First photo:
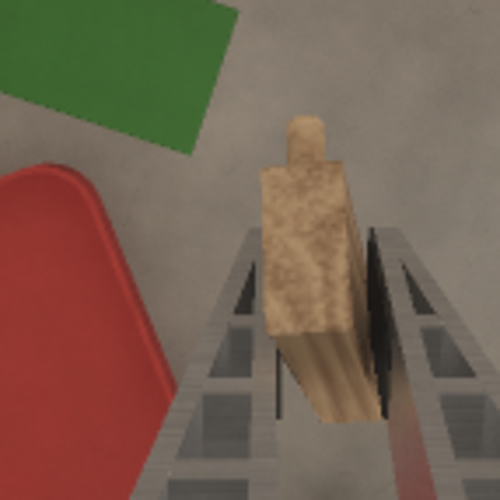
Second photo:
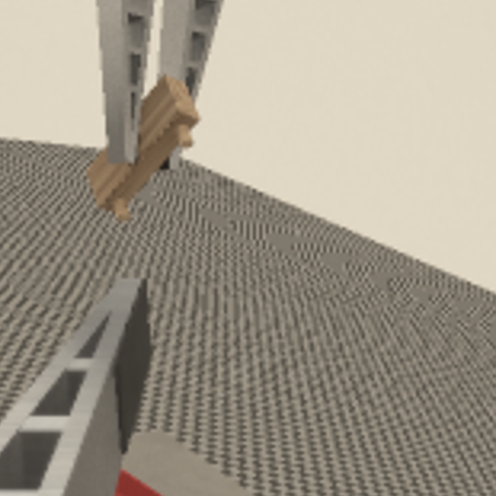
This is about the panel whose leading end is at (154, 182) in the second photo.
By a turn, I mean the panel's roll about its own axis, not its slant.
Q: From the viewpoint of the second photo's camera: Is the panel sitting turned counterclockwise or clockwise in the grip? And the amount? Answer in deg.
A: 10° clockwise
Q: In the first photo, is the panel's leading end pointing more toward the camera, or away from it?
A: Away
